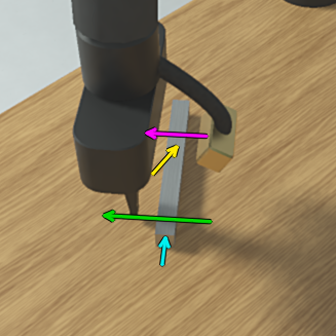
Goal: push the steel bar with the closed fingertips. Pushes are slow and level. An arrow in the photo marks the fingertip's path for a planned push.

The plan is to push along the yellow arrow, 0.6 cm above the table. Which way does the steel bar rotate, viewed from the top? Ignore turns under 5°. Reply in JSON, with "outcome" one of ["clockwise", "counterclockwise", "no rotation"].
{"outcome": "clockwise"}
